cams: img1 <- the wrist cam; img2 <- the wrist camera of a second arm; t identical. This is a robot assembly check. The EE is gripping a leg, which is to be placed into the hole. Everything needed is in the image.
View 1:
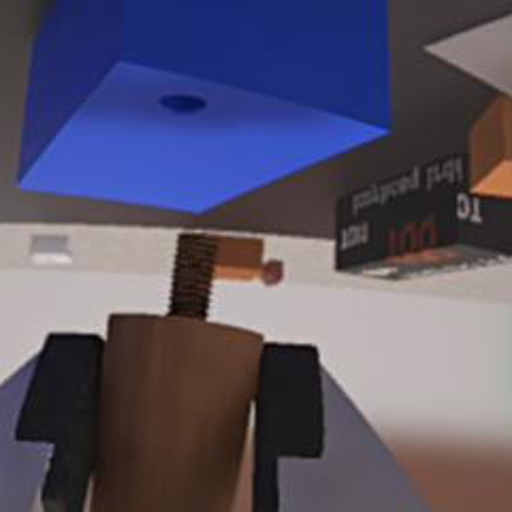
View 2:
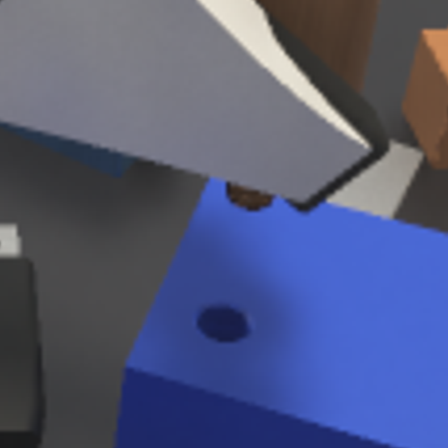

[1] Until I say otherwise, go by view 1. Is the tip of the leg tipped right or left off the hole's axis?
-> Right

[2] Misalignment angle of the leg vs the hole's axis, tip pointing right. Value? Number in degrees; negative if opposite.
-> 5

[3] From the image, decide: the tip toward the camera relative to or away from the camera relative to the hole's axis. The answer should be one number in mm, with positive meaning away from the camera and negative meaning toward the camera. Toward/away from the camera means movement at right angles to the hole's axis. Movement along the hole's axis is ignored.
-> 1

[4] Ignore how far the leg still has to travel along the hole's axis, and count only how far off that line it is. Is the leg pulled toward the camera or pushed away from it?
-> pushed

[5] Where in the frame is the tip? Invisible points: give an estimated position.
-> x=198, y=237

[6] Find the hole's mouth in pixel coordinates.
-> x=182, y=105

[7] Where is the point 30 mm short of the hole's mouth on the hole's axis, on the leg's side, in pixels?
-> x=169, y=324

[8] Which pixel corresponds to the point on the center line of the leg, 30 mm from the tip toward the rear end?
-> x=167, y=464

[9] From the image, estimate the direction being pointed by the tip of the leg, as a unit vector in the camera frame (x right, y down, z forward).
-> [0.14, -0.99, -0.04]

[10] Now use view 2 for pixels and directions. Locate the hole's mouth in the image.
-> x=223, y=321

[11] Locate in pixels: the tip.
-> x=250, y=194

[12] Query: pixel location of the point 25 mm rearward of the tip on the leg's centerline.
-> x=281, y=29

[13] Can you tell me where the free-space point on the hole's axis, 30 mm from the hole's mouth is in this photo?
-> x=258, y=131

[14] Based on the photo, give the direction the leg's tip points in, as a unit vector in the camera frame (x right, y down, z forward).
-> [-0.02, 0.67, 0.75]

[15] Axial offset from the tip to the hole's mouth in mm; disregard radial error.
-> 18 mm

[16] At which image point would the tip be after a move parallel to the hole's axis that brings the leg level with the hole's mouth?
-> x=229, y=303

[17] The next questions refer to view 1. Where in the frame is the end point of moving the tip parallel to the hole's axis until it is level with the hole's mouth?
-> x=205, y=110
